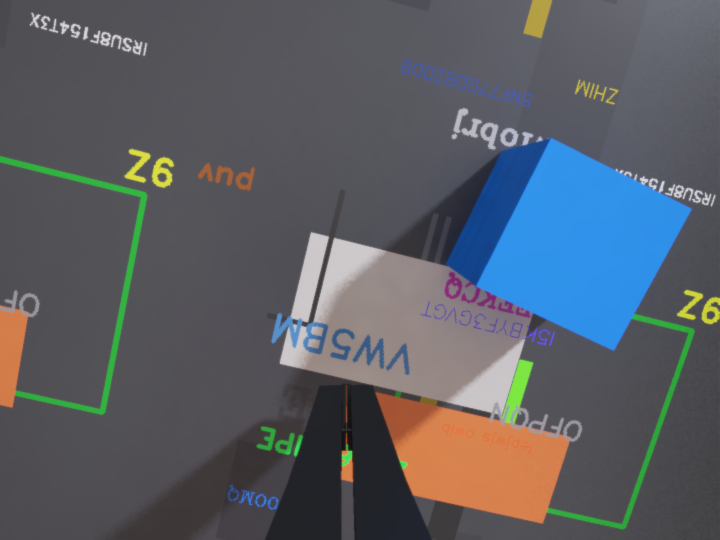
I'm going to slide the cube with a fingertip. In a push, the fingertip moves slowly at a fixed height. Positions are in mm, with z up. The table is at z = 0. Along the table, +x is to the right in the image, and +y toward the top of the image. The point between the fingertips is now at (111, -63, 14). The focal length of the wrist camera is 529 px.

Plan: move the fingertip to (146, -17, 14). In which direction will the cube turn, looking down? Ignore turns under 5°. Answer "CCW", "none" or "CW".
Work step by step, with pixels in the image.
The push goes from (346, 392) to (476, 227).
In the image, it goes mostly up.
The center of mass is at (552, 240). Projected to the push's height, it's at (545, 238).
The push's line passes left of the center of mass.
Pushing up, left of the center of mass, turns it clockwise.
Answer: CW

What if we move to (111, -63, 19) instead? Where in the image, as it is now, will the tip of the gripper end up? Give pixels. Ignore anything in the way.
(346, 399)

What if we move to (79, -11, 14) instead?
(225, 205)

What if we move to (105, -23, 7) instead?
(327, 248)

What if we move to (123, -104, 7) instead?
(388, 510)

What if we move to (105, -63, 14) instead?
(324, 391)
